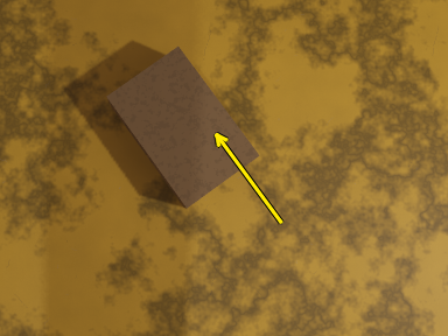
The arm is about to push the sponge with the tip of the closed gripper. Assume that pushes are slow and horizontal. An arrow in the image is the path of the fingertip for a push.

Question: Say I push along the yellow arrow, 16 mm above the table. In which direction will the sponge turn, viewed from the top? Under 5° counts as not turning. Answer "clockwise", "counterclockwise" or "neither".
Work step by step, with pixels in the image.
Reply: The push goes from (280, 221) to (216, 135).
In the image, it goes mostly up.
The center of mass is at (181, 129).
The push's line passes right of the center of mass.
Pushing up, right of the center of mass, turns it counterclockwise.
Answer: counterclockwise
